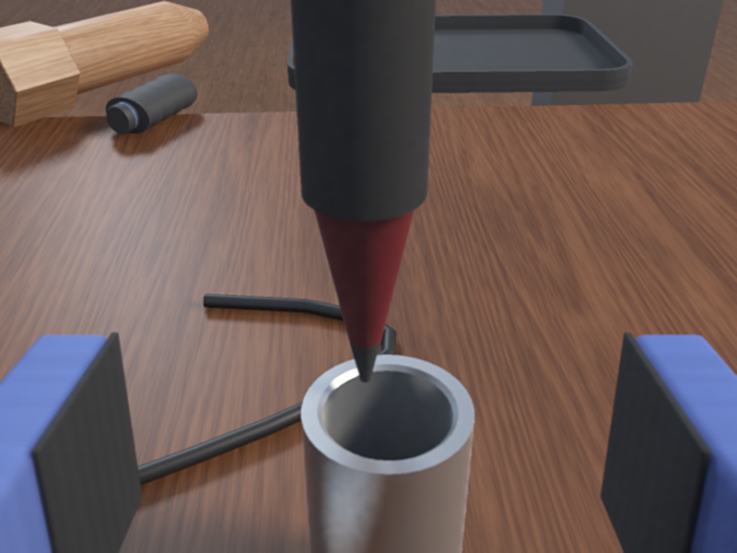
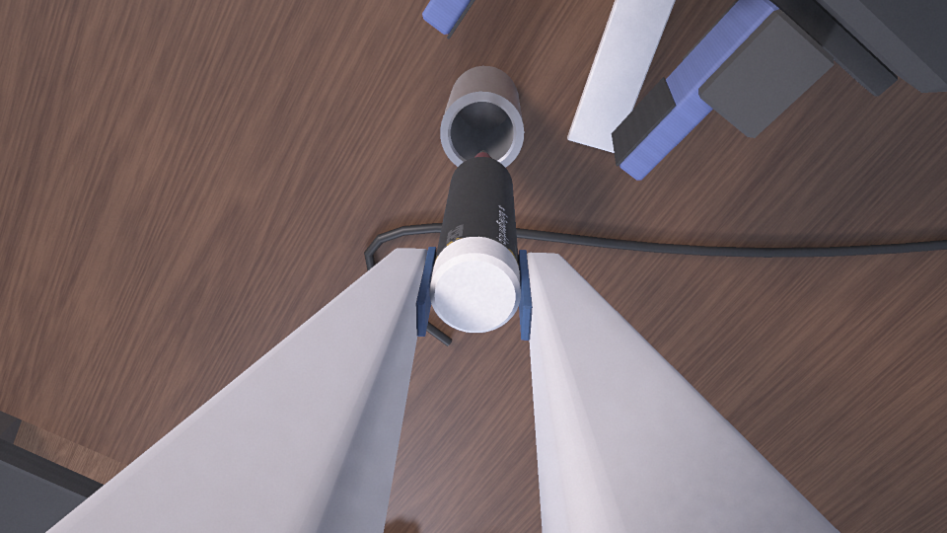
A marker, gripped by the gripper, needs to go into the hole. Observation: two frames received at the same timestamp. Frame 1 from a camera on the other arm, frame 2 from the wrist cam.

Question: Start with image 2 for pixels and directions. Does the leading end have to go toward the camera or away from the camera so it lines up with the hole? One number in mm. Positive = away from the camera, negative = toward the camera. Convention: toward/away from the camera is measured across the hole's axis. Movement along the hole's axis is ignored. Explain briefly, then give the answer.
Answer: Image 2: leading end at x=483, y=152, hole at x=482, y=134
Image 1: leading end at x=365, y=378, hole at x=387, y=408
Let g be the gap along the axis, d the offset away from image 2's camera, and s the offset to the right in image 2
s ≈ 0.8 mm
In image 2 it looks 5.4 mm out along the axis: 0.25 g + 0.97 d - 0.01 s = 5.4
In image 1 it looks 4.4 mm out along the axis: 0.74 g + 0.56 d - 0.38 s = 4.4
Solving: g = 2.7 mm, d = 4.9 mm
=> -4.9
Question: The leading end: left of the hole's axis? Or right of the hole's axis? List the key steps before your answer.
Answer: Leading end at x=483, y=152, hole at x=482, y=134
Gap along the axis ≈ 2.6 mm
Pushed straight in, it lands at x=483, y=150
Its miss has a component of 2.7 px right
Scale that way ≈ 3.26 px/mm
Offset = 2.7 / 3.26 = 0.8 mm
=> right
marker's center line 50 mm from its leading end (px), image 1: x=363, y=45
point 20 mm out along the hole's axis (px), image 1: x=389, y=297
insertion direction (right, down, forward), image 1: [0.00, 0.85, 0.53]
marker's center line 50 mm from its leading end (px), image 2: x=479, y=213
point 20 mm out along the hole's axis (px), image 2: x=480, y=153
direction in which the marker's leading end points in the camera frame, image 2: [0.03, -0.45, 0.89]
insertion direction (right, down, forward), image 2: [0.03, -0.45, 0.89]
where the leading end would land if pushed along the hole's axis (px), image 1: x=365, y=392
